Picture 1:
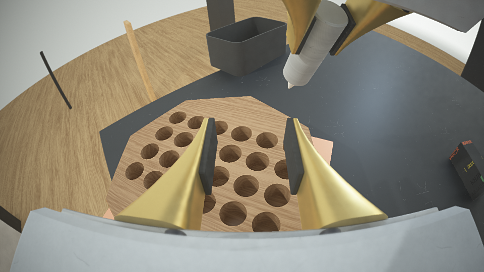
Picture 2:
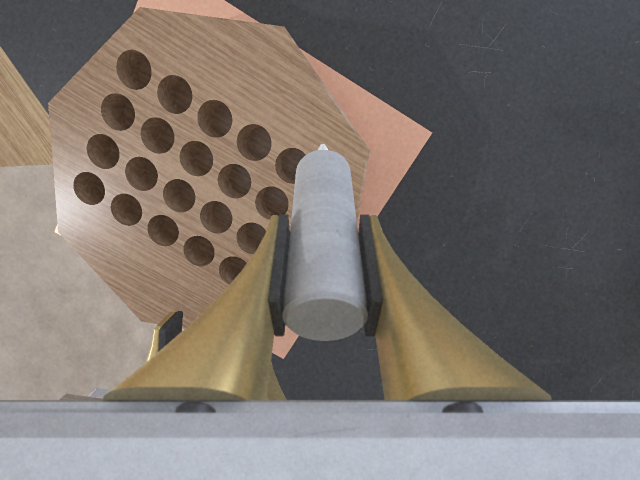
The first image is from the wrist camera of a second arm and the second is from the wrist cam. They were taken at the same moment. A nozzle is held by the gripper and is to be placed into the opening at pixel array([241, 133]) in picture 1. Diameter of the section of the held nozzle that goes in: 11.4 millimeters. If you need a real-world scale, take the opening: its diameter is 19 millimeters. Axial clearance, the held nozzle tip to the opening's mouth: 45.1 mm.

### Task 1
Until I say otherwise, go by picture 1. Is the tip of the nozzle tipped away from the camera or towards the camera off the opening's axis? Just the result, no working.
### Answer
Away
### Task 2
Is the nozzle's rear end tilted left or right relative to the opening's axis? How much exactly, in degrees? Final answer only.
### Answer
Right, 9°
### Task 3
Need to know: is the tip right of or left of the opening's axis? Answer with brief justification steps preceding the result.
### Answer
Tip at (289, 87), opening at (241, 133)
Gap along the axis ≈ 45.1 mm
Pushed straight in, it lands at (285, 129)
Its miss has a component of 44.2 px right
Scale that way ≈ 1.12 px/mm
Offset = 44.2 / 1.12 = 39.5 mm
Answer: Right
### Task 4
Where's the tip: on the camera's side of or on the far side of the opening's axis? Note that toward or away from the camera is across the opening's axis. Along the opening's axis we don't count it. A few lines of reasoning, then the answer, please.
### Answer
Picture 1: tip at (289, 87), opening at (241, 133)
Picture 2: tip at (322, 146), opening at (254, 142)
Let g be the gap along the axis, d the offset away from picture 1's camera, and s the offset to the right in picture 1
s ≈ 39.5 mm
In picture 1 it looks 31.2 mm out along the axis: 0.7 g + 0.71 d - 0.11 s = 31.2
In picture 2 it looks -1.0 mm across the axis (down is positive): -0.99 d + 0.11 s = -1.0
Solving: g = 45.3 mm, d = 5.4 mm
Answer: Far side
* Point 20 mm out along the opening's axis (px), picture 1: (239, 116)
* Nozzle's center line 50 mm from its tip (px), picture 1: (311, 47)
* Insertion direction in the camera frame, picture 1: [0.05, 0.69, 0.72]
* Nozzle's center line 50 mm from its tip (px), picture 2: (323, 231)
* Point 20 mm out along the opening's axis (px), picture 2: (242, 141)
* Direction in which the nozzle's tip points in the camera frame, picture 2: [0.00, -0.70, 0.72]
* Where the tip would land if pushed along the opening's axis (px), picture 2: (328, 147)
